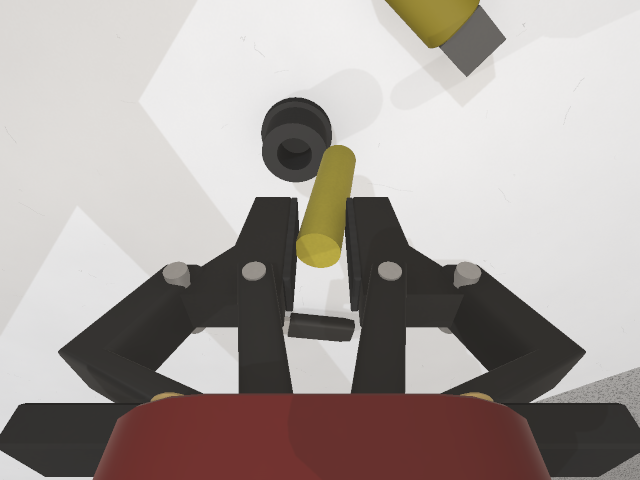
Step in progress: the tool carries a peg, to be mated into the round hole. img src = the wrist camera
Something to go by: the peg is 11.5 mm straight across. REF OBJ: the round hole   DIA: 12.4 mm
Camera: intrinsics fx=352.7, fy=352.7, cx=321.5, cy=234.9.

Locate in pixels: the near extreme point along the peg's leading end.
(340,144)
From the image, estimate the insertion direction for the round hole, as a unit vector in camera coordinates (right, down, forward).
[0.00, -0.66, 0.75]
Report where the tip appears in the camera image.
(339,160)
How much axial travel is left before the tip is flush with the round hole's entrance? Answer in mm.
4.4 mm
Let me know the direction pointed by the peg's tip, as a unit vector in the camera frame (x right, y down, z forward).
[0.15, -0.65, 0.75]
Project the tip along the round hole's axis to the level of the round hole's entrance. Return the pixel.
(338,154)
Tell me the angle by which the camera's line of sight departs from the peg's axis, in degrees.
29 degrees
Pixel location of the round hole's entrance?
(294,154)
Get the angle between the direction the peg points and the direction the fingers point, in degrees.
9 degrees
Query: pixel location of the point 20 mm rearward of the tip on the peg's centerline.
(331,192)
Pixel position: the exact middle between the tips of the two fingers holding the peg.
(321,213)
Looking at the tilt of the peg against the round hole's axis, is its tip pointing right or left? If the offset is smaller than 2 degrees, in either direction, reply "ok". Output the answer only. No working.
Right
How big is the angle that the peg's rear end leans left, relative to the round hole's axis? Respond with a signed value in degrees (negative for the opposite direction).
9
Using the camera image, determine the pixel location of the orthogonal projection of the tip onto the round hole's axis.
(293,160)
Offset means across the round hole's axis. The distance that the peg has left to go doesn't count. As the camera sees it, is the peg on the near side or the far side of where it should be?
the near side
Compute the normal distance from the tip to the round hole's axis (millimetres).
15.4 mm
